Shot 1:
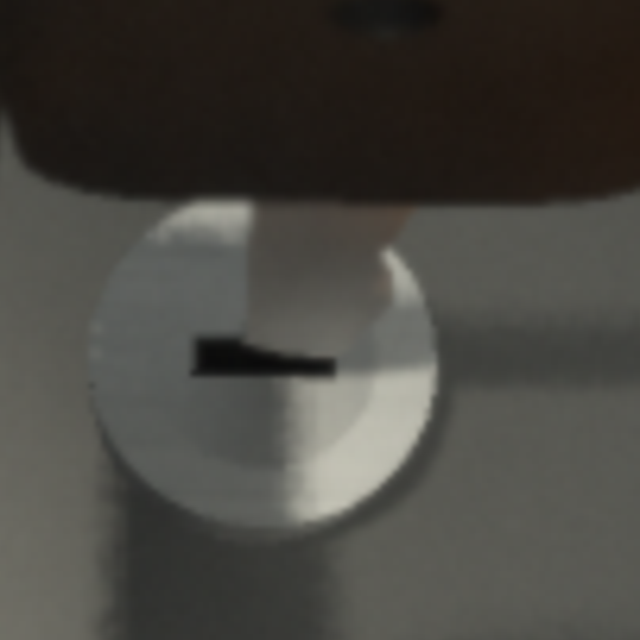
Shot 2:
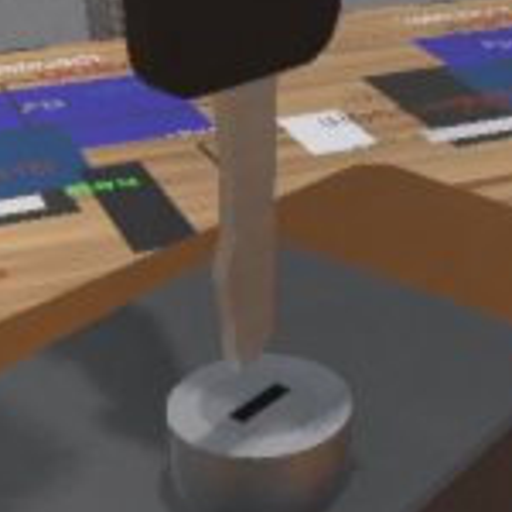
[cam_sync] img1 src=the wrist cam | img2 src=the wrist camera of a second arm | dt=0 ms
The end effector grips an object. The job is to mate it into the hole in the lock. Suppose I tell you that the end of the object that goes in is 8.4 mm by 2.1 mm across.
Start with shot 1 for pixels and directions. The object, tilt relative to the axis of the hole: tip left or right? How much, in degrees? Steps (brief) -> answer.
Tip at x=315, y=339
50 mm back along its center line: x=373, y=33
If it were straight, that would be at x=444, y=68
The difference has a component of 70.0 px left
At about 27.13 px/mm, that's 70.0 / 27.13 = 2.6 mm
Its tail end leans asin(2.6 / 50) = 3° that way, so its tip points right
Answer: right, 3 deg
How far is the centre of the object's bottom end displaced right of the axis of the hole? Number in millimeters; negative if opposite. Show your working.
Tip at x=315, y=339, hole at x=263, y=357
Gap along the axis ≈ 6.7 mm
Pushed straight in, it lands at x=305, y=359
Its miss has a component of 42.3 px right
Scale that way ≈ 15.85 px/mm
Offset = 42.3 / 15.85 = 2.7 mm
Answer: 2.7
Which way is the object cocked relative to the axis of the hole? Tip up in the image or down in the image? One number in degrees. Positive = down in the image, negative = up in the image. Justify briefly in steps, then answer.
Tip at x=315, y=339
50 mm back along its center line: x=373, y=33
If it were straight, that would be at x=444, y=68
The difference has a component of 33.1 px up in the image
At about 25.43 px/mm, that's 33.1 / 25.43 = 1.3 mm
Its tail end leans asin(1.3 / 50) = 1° that way, so its tip points down in the image
Answer: 1
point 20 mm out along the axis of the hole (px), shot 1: x=289, y=287
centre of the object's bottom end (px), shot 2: x=241, y=364
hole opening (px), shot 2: x=260, y=402
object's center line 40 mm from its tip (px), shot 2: x=242, y=9
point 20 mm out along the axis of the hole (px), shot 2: x=252, y=251
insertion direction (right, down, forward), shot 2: [-0.03, 0.84, 0.54]
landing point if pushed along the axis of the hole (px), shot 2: x=244, y=412
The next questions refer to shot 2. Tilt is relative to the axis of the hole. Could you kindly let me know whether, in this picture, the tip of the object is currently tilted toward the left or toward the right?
The tip is tilted toward the left.
